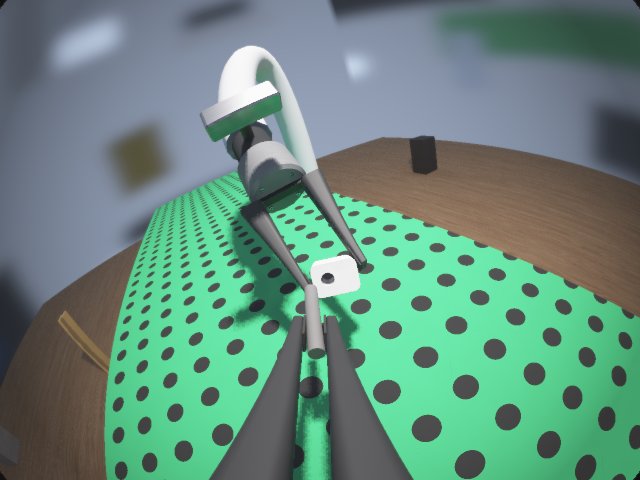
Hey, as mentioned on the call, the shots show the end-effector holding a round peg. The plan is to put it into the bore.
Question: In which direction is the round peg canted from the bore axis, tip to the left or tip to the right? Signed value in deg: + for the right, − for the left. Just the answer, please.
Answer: -6
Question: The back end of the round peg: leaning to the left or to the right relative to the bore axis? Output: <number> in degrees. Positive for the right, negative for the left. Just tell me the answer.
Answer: 6
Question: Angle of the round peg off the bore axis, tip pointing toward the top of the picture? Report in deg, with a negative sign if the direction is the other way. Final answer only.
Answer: 22
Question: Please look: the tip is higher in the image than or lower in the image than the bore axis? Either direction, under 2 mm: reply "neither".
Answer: Lower
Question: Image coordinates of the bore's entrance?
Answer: (327, 279)
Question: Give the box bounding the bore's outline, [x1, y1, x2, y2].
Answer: [321, 272, 334, 286]
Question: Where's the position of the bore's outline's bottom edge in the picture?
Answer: (327, 286)
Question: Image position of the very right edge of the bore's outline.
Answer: (334, 279)
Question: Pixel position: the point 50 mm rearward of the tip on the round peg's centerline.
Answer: (315, 337)
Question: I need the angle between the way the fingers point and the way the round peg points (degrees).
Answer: 9°
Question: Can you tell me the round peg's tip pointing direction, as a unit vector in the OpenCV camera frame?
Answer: [-0.08, -0.39, 0.92]
